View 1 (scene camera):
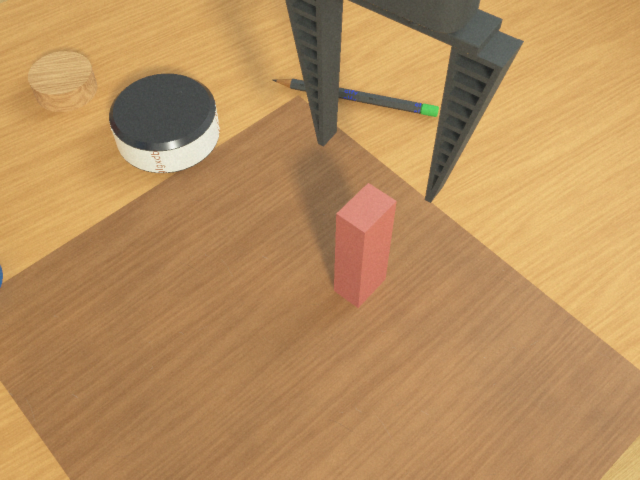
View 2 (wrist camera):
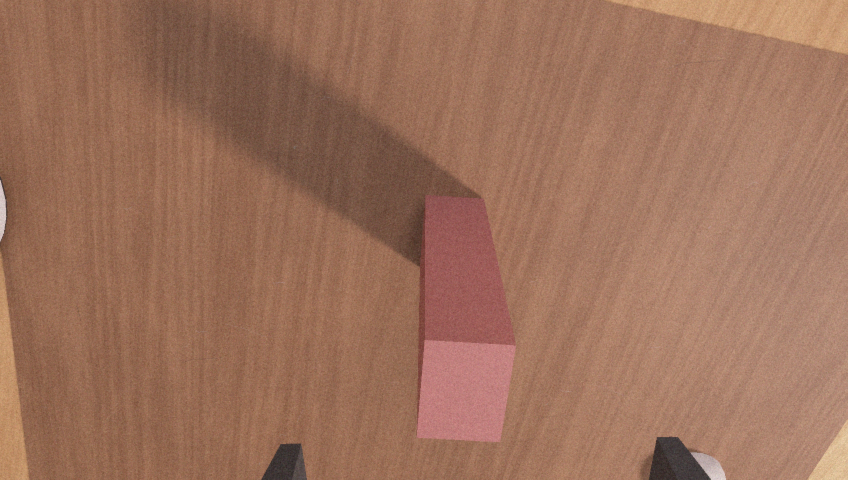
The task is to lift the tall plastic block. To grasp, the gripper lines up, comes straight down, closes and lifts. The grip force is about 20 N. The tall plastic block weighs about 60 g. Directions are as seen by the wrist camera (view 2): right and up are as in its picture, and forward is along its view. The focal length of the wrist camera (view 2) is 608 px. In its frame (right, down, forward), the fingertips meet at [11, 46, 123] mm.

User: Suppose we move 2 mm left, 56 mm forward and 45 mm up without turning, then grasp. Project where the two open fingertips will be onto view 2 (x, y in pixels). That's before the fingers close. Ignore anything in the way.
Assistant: [335, 245] and [572, 239]

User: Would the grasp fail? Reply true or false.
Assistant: true
